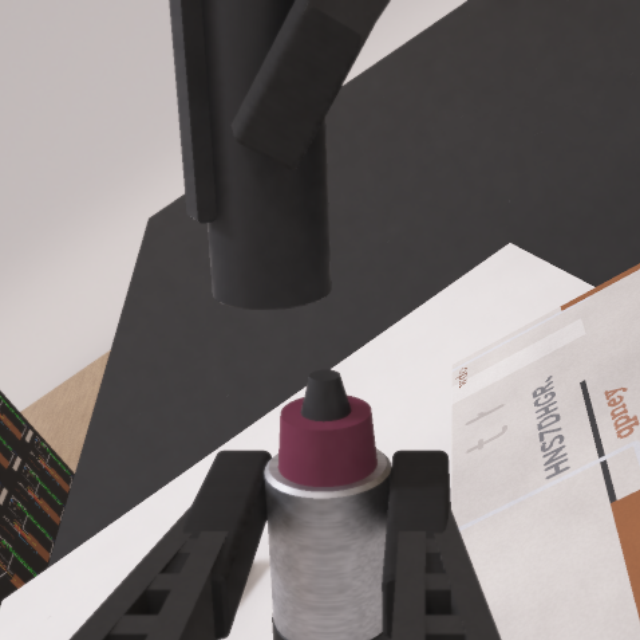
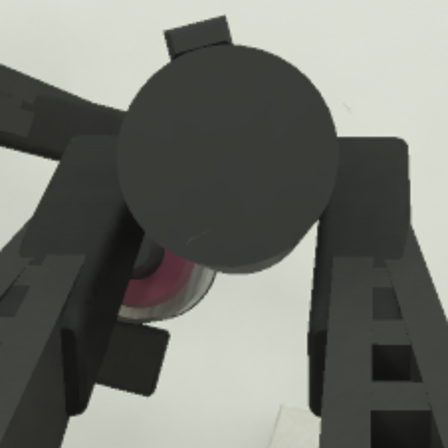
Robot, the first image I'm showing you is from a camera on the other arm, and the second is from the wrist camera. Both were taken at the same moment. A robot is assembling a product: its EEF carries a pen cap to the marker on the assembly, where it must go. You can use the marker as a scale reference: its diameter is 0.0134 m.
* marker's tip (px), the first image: (324, 375)
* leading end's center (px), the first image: (272, 293)
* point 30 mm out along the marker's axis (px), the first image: (316, 142)
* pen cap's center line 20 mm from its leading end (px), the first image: (264, 146)
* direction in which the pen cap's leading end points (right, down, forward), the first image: [0.00, 0.94, 0.33]
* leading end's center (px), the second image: (239, 200)
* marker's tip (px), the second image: (132, 249)
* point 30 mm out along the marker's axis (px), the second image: (105, 241)
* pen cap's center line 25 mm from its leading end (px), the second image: (235, 184)
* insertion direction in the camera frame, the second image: [-0.07, 0.23, 0.97]
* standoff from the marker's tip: 8.0 mm
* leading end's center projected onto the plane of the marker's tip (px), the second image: (240, 204)
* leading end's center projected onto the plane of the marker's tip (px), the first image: (275, 347)
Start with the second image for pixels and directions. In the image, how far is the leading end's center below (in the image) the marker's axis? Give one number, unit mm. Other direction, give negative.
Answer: -5.2
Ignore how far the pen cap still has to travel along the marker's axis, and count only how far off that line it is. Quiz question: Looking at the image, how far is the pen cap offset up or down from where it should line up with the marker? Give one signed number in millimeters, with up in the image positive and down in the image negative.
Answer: +5.2 mm
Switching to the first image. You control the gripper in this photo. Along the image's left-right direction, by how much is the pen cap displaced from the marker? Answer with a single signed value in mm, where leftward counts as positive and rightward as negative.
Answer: +6.4 mm
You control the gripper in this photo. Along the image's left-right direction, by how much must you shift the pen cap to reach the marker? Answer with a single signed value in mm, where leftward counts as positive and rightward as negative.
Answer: -6.4 mm
